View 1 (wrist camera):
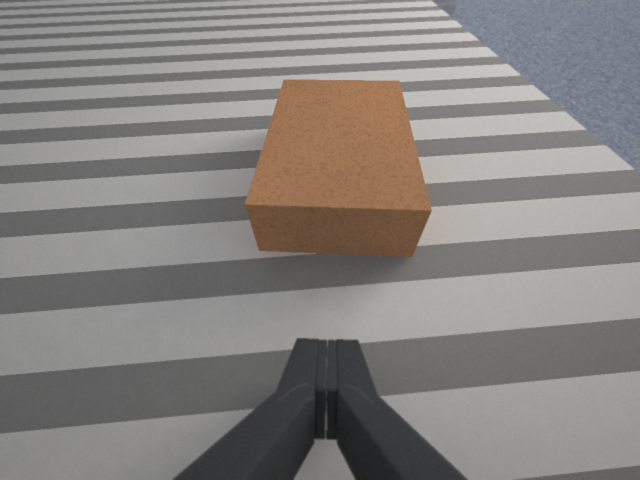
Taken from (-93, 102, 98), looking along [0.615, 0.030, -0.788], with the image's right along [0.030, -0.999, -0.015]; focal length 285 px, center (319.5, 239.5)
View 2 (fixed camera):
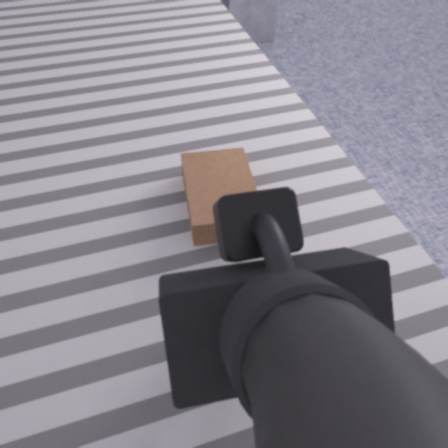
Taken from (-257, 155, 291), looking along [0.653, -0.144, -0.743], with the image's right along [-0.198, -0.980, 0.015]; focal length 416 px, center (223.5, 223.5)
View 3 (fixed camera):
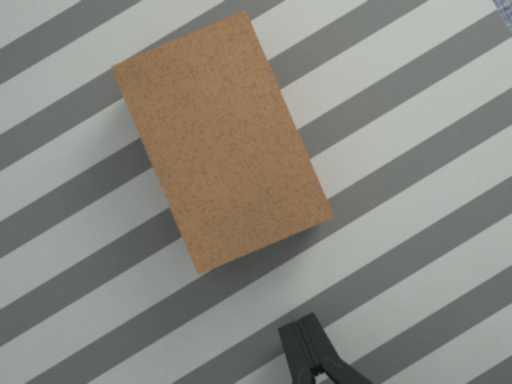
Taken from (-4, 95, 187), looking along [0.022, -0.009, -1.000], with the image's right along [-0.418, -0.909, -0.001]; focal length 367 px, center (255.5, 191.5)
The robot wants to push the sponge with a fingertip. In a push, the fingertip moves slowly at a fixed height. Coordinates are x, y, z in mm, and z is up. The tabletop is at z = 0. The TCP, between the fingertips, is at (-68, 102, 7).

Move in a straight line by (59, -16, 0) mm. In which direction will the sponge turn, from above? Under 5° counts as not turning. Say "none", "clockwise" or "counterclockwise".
counterclockwise

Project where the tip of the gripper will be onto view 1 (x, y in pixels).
(366, 217)

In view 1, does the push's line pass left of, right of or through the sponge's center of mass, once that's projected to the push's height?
Right of it
